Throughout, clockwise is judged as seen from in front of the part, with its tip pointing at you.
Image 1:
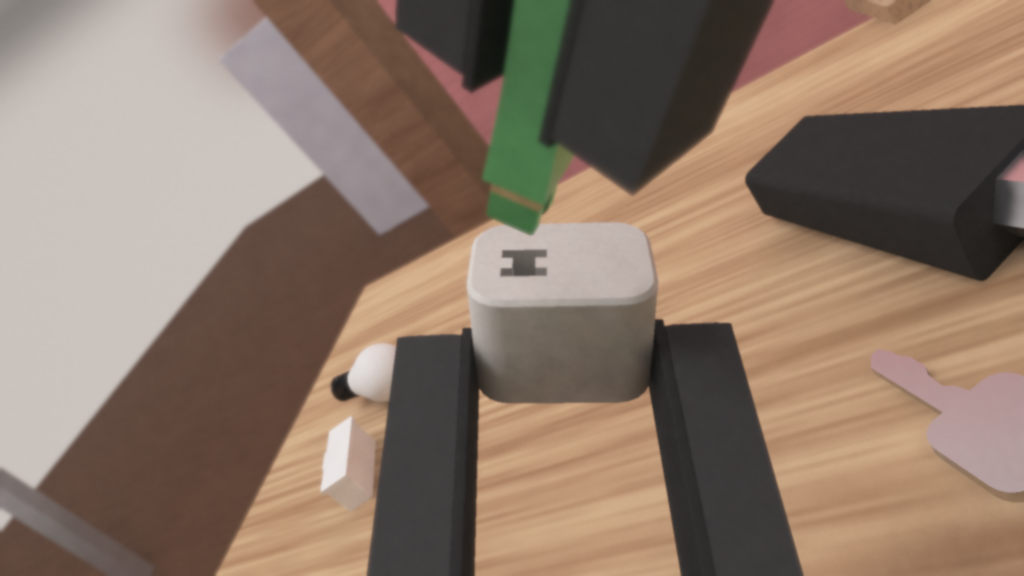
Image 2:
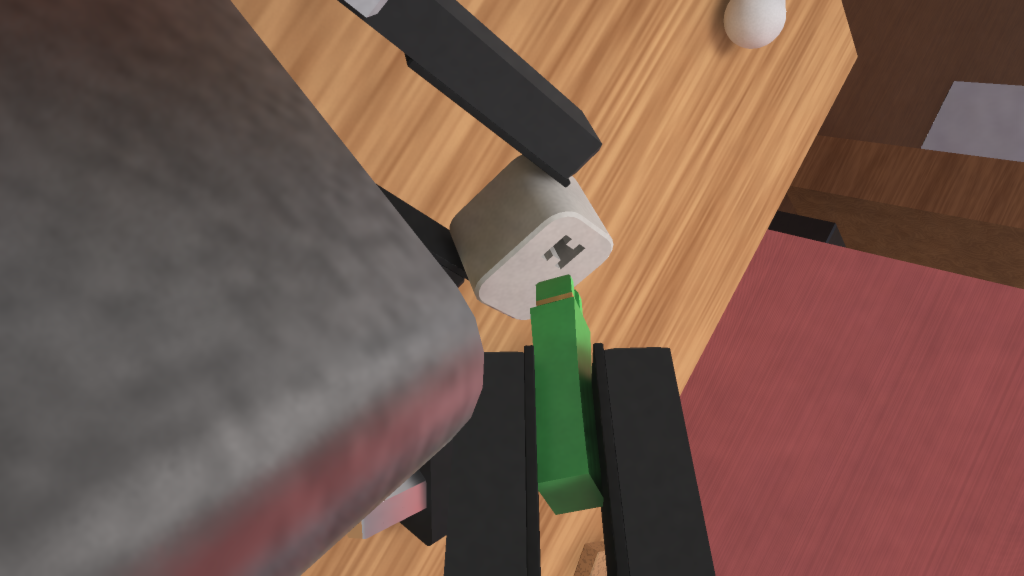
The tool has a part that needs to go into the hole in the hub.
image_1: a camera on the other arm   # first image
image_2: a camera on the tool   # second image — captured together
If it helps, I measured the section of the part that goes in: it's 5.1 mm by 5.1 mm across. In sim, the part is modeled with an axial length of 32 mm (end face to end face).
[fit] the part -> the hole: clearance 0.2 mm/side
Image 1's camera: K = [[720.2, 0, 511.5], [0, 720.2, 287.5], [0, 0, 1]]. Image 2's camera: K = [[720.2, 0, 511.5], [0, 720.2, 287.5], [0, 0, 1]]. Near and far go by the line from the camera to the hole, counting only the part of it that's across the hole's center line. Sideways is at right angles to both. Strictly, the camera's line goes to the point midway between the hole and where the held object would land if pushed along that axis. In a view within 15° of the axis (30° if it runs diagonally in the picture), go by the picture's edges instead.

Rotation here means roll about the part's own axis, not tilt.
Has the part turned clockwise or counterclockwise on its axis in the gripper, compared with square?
clockwise

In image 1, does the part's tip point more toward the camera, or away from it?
away
